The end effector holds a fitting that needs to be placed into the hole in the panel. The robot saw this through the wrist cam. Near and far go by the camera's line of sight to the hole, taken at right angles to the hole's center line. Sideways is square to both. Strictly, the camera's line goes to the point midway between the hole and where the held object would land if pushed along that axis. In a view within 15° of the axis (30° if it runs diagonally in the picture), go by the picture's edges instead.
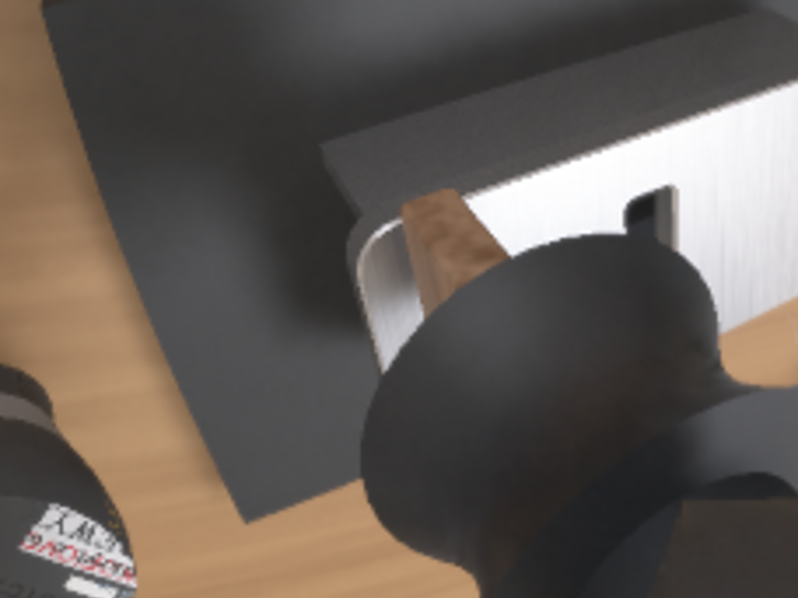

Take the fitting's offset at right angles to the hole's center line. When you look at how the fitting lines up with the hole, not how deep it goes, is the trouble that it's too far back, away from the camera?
No
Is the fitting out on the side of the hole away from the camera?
No
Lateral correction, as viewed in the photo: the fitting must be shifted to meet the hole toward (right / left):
Right
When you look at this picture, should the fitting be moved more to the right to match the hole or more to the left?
right
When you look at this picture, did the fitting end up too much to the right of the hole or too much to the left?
left
